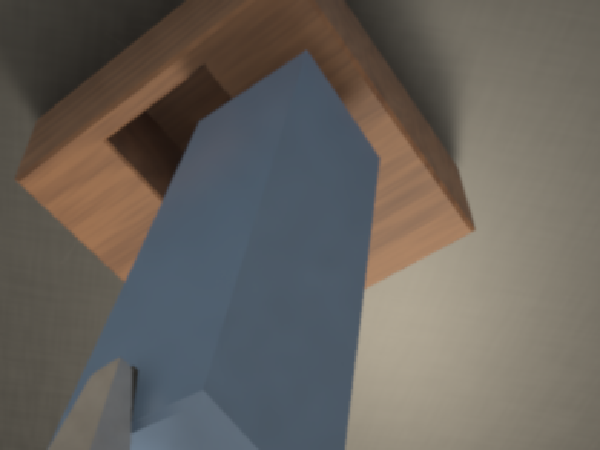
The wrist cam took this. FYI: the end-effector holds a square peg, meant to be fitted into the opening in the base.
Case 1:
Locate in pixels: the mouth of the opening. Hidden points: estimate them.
(194, 151)

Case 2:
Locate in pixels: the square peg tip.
(289, 137)

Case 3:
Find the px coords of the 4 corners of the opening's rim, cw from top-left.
(105, 140), (204, 66), (282, 162), (186, 224)

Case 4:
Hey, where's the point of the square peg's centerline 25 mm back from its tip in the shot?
(276, 183)

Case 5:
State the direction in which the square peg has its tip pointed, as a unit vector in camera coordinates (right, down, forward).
[0.21, -0.65, 0.73]

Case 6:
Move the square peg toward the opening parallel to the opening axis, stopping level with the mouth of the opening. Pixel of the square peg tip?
(289, 121)

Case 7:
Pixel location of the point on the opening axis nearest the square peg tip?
(192, 167)

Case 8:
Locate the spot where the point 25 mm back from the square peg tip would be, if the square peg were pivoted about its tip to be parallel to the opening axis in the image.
(291, 187)

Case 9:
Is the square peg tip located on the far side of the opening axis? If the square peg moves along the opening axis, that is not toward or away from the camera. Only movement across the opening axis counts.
No

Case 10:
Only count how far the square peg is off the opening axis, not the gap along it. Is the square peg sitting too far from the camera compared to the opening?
No

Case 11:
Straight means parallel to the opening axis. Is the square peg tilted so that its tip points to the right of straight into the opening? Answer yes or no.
yes

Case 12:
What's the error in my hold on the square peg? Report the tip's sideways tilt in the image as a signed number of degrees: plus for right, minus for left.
8.7°

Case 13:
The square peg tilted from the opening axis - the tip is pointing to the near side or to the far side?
Far side

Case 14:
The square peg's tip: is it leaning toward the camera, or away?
away
